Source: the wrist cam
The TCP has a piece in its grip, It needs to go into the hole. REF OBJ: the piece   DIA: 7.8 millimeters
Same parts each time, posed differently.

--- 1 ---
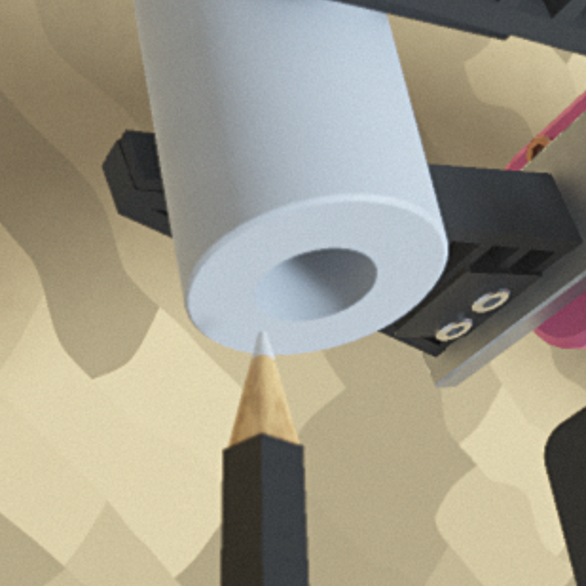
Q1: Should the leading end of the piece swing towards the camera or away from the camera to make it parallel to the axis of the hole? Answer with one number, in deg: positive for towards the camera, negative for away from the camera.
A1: 16
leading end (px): (262, 334)

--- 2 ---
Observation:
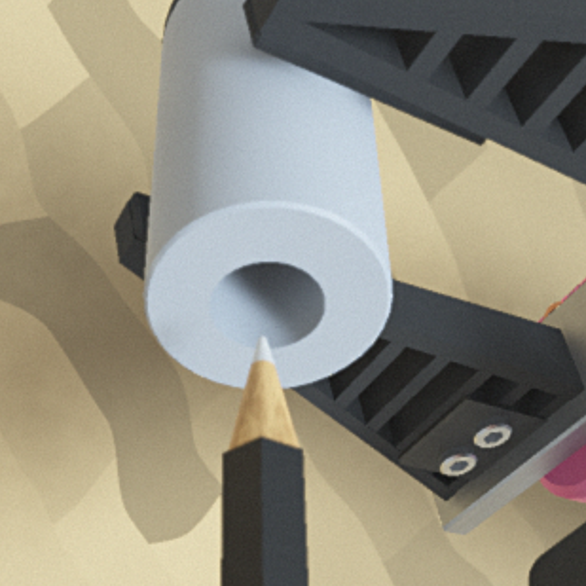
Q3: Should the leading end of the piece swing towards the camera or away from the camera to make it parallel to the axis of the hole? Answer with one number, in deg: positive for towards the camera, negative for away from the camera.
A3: 1
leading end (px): (262, 339)

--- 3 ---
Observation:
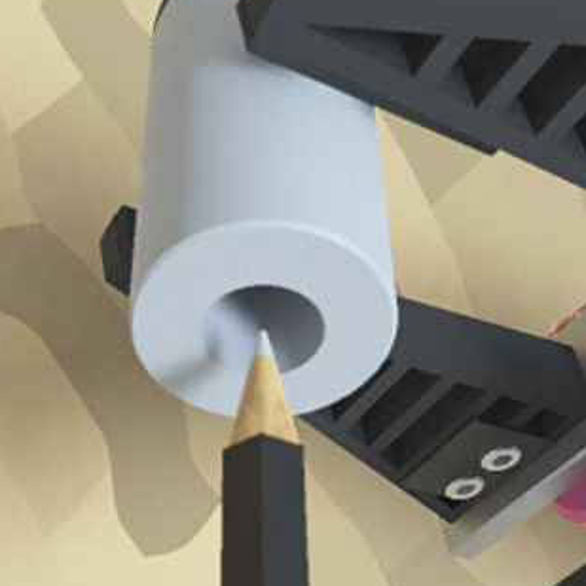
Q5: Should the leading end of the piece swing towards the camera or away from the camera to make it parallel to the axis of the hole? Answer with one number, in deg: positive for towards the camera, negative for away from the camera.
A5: 0
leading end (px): (262, 334)

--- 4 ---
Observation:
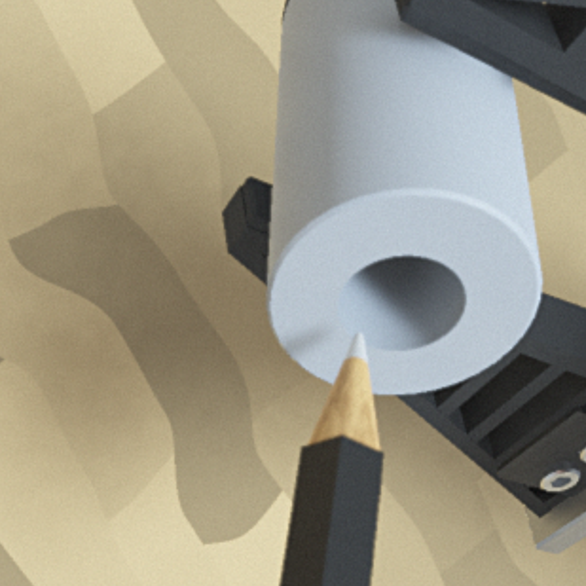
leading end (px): (358, 335)

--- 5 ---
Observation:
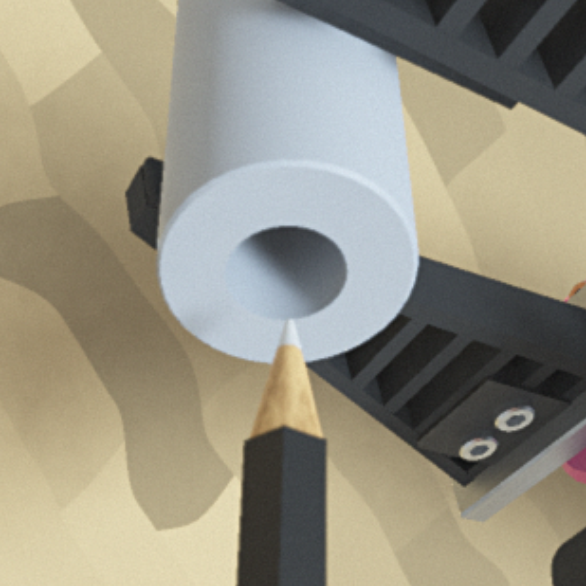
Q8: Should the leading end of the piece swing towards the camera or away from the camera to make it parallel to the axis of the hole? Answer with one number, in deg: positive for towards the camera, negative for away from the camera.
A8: -1
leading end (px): (289, 322)

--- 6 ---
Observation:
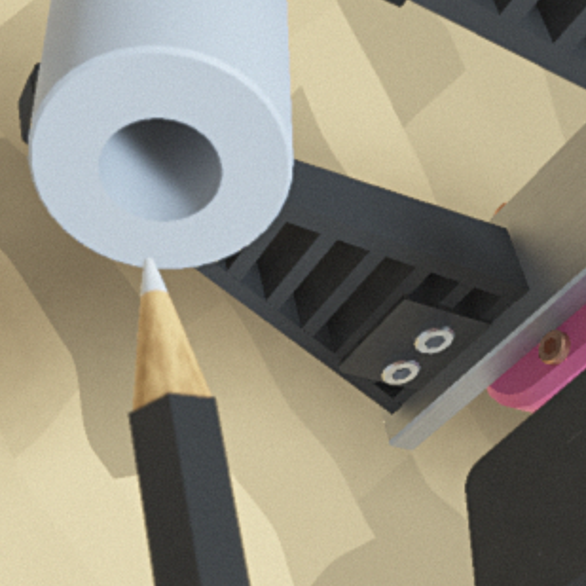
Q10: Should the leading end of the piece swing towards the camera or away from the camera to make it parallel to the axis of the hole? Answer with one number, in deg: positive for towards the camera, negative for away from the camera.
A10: -8
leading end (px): (148, 261)

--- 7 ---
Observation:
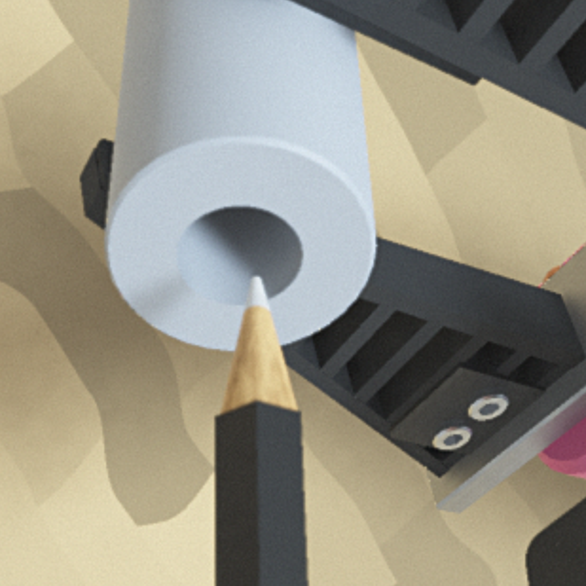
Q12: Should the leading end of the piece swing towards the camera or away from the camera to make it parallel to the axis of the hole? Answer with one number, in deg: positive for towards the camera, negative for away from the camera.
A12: -7
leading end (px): (256, 279)

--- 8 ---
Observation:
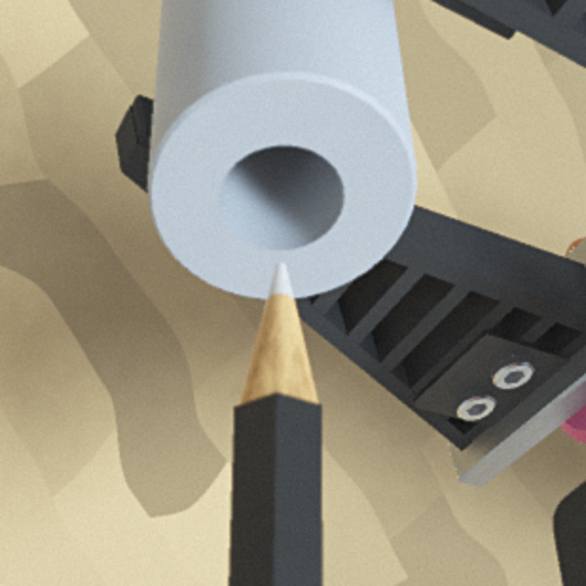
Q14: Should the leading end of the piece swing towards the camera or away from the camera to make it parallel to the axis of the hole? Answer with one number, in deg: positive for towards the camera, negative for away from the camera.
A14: -9
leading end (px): (280, 265)
